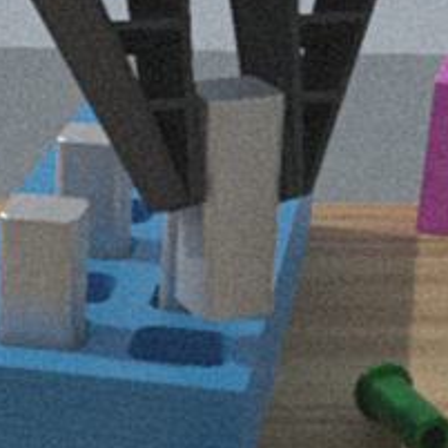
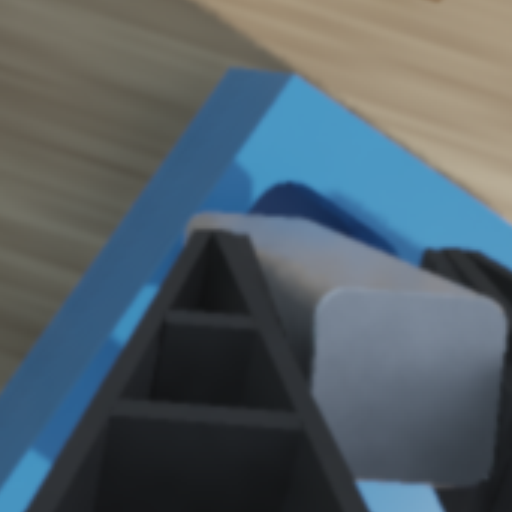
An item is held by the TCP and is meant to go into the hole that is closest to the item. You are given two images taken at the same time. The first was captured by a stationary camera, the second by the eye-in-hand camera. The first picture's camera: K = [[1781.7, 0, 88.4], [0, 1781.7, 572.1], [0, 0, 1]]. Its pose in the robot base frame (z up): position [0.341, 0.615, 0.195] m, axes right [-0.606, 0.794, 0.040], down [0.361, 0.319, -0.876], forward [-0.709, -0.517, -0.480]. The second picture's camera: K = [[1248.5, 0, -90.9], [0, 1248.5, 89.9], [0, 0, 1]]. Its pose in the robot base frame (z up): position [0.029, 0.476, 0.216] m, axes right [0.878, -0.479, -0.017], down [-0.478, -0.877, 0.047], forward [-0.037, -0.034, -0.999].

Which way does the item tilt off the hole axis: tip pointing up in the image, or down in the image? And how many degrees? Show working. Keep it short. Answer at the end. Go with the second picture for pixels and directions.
Tip at (248, 283)
30 mm back along its center line: (343, 346)
If it were straight, that would be at (330, 347)
The difference has a component of 0.9 px up in the image
At about 10.57 px/mm, that's 0.9 / 10.57 = 0.1 mm
Its back end leans asin(0.1 / 30) = 0° that way
Final answer: 0°
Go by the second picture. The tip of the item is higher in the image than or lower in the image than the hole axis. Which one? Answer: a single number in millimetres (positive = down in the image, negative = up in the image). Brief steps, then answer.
Tip at (248, 283), hole at (300, 280)
Gap along the axis ≈ 8.3 mm
Pushed straight in, it lands at (231, 269)
Its miss has a component of 11.0 px up in the image
Scale that way ≈ 7.99 px/mm
Offset = 11.0 / 7.99 = 1.4 mm
Final answer: -1.4
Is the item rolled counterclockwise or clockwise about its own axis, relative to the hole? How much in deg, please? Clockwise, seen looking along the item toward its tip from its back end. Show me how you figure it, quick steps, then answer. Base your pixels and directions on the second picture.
Across its tip, its midline runs from (242, 350) to (254, 215)
Matched to the hole, that would run from (209, 339) to (287, 226)
So it's rolled about 30° counterclockwise
Final answer: Counterclockwise, 30°
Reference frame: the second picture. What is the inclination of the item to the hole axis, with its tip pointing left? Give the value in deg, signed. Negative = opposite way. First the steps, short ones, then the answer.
Tip at (248, 283)
30 mm back along its center line: (343, 346)
If it were straight, that would be at (330, 347)
The difference has a component of 13.7 px right
At about 10.75 px/mm, that's 13.7 / 10.75 = 1.3 mm
Its back end leans asin(1.3 / 30) = 2° that way, so its tip points left
Final answer: 2
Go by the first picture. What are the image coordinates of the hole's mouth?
(180, 345)
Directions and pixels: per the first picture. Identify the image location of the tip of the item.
(223, 304)
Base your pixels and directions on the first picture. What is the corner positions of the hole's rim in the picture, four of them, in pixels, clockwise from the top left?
(139, 323), (236, 333), (225, 369), (122, 358)
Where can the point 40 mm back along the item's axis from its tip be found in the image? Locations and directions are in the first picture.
(232, 108)
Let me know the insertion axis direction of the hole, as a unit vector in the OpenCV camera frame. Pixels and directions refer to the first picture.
[-0.04, 0.88, 0.48]
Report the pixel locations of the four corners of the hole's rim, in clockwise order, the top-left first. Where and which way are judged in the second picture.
(280, 165), (416, 260), (319, 394), (184, 301)
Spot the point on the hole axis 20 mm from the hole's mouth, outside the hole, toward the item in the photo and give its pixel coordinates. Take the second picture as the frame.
(354, 317)
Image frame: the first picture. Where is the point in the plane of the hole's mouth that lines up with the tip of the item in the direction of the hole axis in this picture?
(220, 343)
